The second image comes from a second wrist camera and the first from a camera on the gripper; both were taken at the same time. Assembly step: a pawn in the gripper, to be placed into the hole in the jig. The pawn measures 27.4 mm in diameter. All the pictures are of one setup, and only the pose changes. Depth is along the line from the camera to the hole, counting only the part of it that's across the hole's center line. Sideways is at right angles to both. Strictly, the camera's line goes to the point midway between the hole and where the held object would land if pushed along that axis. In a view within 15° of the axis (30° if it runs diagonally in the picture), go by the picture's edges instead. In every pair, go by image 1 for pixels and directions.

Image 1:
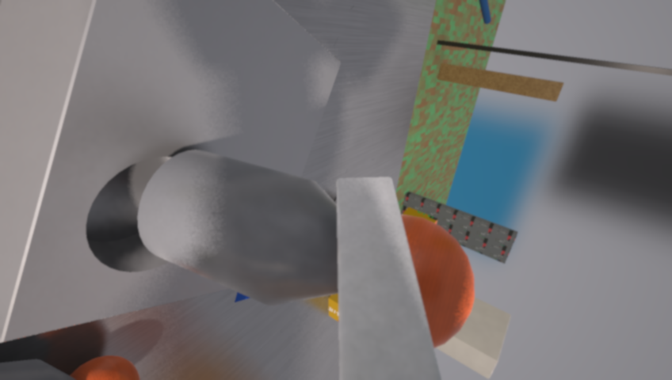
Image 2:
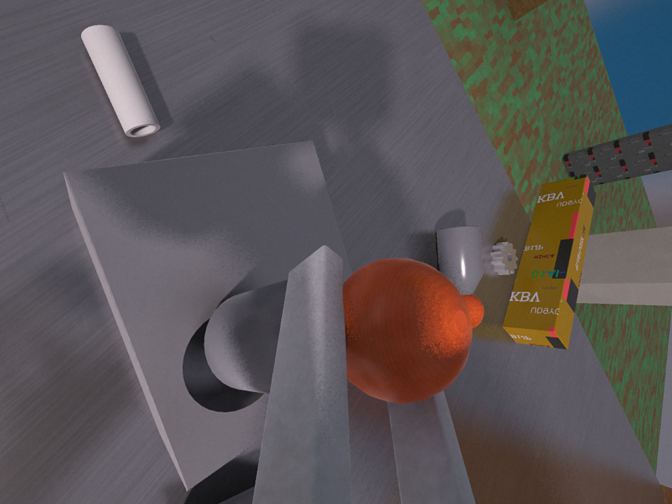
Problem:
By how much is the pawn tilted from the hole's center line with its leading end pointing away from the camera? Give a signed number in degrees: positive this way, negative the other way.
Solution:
-5
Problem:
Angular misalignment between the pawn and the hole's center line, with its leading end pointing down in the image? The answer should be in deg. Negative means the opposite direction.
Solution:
9
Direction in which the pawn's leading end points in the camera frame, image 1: [-0.90, -0.25, 0.35]

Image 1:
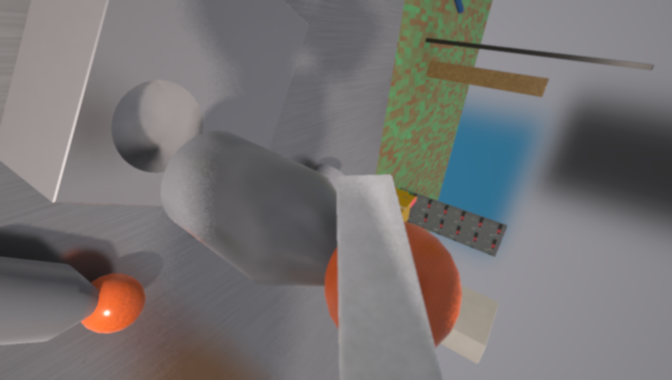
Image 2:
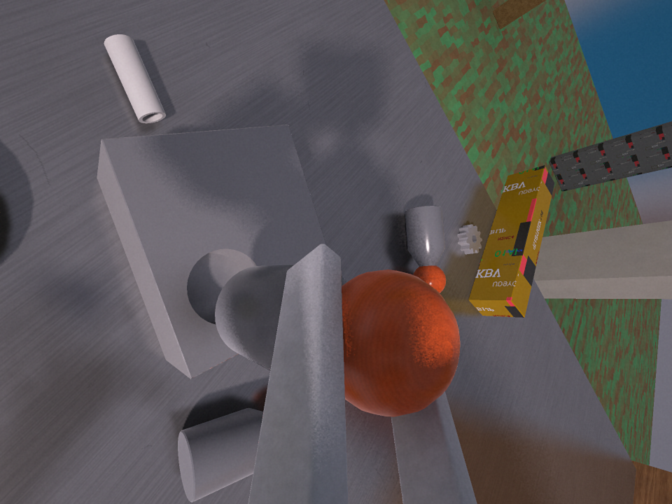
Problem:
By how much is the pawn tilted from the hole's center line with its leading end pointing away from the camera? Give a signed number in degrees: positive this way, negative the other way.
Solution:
1
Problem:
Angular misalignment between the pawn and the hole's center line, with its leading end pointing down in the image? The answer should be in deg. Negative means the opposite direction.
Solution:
-3
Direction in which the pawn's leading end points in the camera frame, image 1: [-0.79, -0.38, 0.48]

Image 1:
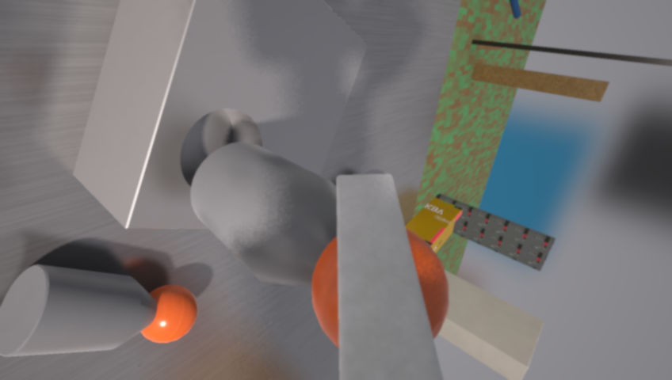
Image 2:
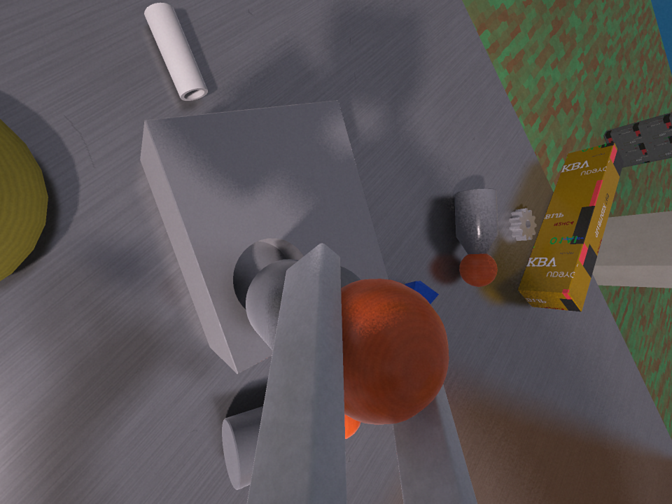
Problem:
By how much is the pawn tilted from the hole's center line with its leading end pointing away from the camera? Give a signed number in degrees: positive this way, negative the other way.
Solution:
7
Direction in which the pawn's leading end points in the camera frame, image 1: [-0.67, -0.35, 0.65]

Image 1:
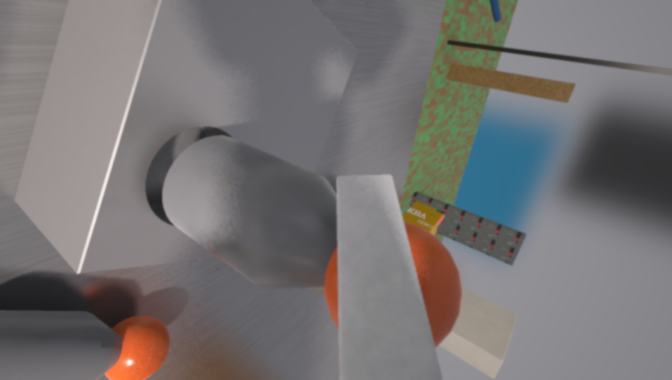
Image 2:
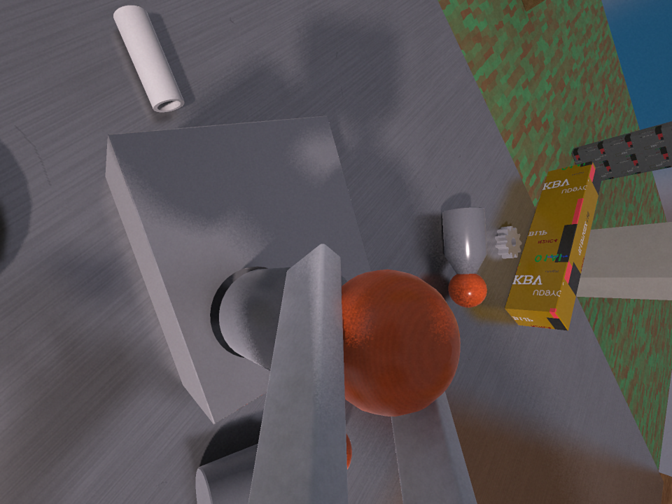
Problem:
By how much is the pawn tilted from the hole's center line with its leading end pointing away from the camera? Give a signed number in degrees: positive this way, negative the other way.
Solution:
0
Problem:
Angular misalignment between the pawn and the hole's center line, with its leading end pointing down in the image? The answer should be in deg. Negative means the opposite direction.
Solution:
0
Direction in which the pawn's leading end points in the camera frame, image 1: [-0.80, -0.35, 0.49]
